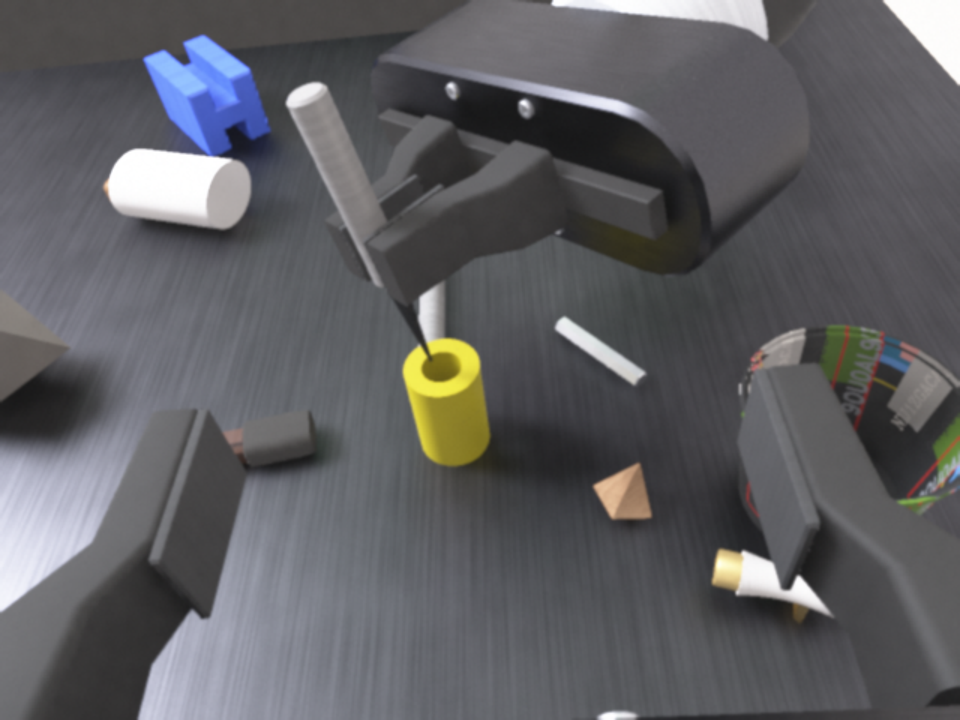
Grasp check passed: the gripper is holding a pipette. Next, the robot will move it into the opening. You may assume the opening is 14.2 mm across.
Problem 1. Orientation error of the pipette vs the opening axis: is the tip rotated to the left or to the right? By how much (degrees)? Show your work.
Tip at (431, 360)
50 mm back along its center line: (375, 241)
If it were straight, that would be at (406, 244)
The difference has a component of 30.0 px to the left
At about 3.48 px/mm, that's 30.0 / 3.48 = 8.6 mm
Its top leans asin(8.6 / 50) = 10° that way, so its tip points to the right
Final answer: 10° right
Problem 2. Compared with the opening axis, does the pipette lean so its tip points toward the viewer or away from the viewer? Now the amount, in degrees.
6° toward
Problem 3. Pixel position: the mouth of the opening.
(441, 366)
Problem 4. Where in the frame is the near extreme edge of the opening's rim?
(444, 382)
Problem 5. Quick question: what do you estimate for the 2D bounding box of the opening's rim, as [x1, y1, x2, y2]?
[420, 351, 461, 382]
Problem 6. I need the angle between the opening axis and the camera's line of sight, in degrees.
42
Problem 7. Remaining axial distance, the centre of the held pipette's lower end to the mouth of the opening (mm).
5.3 mm
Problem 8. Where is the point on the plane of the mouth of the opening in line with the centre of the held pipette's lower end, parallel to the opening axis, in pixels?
(433, 370)
